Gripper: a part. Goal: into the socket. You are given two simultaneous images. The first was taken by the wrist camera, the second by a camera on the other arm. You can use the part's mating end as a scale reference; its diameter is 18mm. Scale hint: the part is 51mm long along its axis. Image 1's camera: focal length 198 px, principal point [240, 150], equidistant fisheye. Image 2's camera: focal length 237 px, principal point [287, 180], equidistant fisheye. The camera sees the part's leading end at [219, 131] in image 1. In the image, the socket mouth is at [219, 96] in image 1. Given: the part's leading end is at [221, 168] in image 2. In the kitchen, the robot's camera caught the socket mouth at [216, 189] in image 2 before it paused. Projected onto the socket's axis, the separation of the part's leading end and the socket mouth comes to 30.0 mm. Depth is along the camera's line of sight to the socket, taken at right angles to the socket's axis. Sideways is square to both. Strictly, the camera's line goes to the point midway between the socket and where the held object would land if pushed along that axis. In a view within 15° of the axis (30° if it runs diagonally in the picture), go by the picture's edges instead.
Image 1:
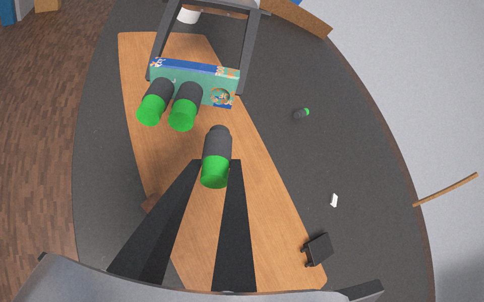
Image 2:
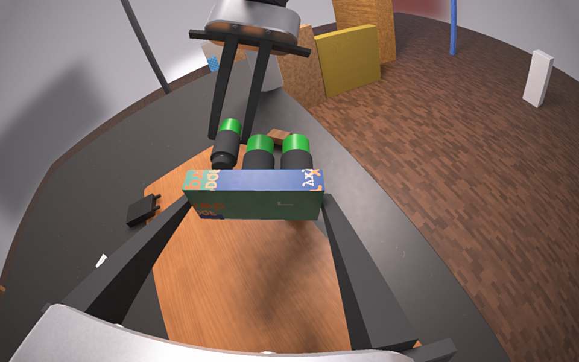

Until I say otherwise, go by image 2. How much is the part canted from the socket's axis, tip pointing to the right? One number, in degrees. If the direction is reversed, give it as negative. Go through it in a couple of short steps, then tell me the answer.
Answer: Tip at [221, 168]
50 mm back along its center line: [231, 127]
If it were straight, that would be at [231, 127]
The difference has a component of 0.0 px to the left
At about 1.04 px/mm, that's 0.0 / 1.04 = 0.0 mm
Its rear end leans asin(0.0 / 50) = 0° that way
Answer: 0

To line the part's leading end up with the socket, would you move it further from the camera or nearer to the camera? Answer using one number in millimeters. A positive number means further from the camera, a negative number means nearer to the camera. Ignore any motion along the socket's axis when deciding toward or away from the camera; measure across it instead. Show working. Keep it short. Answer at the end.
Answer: Image 2: tip at [221, 168], socket at [216, 189]
Image 1: tip at [219, 131], socket at [219, 96]
Let g be the gap along the axis, d the offset away from image 2's camera, and s the offset to the right in image 2
s ≈ 0.6 mm
In image 2 it looks 17.0 mm out along the axis: 0.85 g - 0.53 d = 17.0
In image 1 it looks 30.2 mm out along the axis: 0.58 g + 0.77 d + 0.25 s = 30.2
Solving: g = 30.2 mm, d = 16.3 mm
Answer: -16.3

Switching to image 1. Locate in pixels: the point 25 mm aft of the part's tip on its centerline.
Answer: [217, 154]

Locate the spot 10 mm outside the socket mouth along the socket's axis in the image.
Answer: [218, 102]

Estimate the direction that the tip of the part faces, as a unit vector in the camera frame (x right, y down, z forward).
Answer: [0.01, -0.77, 0.64]

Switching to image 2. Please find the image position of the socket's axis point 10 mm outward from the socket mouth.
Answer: [219, 177]

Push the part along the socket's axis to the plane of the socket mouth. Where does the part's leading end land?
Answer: [215, 200]

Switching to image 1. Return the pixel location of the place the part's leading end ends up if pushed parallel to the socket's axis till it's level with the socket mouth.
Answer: [222, 110]
